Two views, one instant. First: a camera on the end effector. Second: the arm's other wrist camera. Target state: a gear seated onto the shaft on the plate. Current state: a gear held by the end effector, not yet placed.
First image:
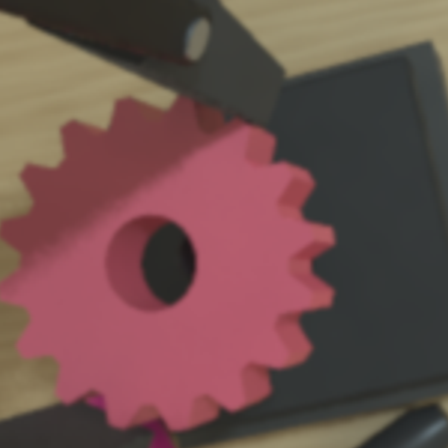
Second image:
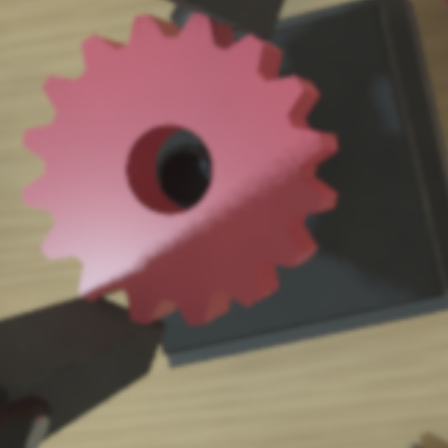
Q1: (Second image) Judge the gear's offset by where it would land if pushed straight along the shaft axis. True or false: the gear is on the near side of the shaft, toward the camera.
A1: True
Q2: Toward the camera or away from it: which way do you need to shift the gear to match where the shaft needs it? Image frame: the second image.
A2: Away
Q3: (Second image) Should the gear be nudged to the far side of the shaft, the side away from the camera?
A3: Yes
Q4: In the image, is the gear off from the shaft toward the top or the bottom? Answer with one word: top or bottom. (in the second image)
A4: top
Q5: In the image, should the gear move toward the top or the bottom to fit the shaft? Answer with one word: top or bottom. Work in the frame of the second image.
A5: bottom
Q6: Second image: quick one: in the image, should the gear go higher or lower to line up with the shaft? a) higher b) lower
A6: b
